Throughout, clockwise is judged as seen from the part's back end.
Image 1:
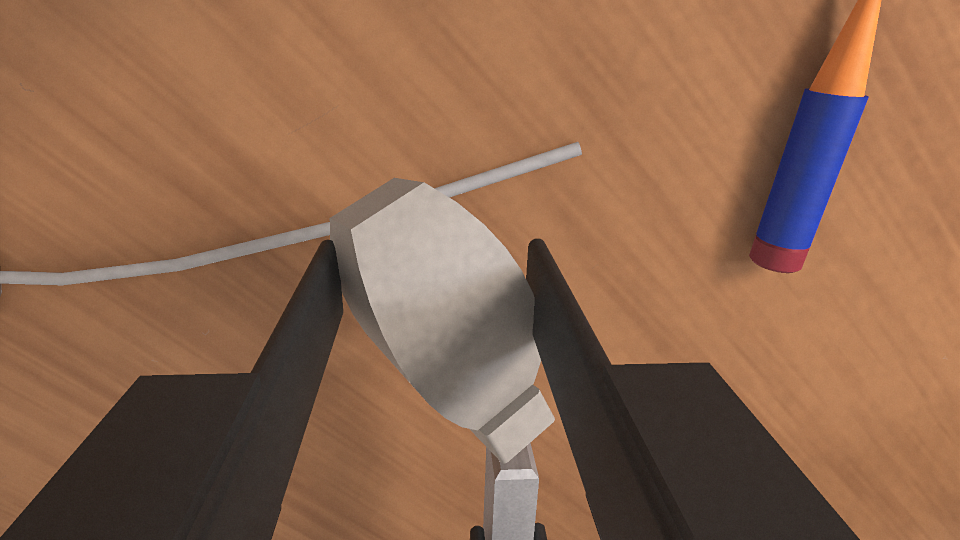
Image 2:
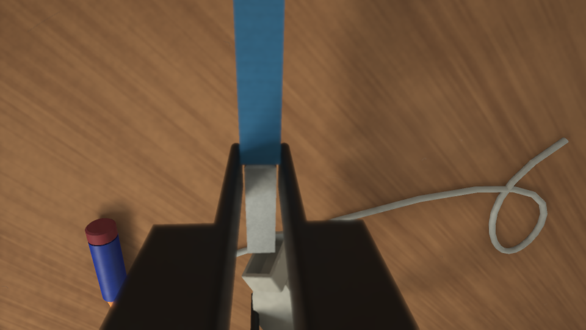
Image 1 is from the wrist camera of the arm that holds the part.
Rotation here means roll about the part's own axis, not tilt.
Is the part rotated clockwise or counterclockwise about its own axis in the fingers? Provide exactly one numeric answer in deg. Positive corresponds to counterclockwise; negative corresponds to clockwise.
26
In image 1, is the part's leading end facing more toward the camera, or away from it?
away
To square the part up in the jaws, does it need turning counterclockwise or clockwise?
clockwise
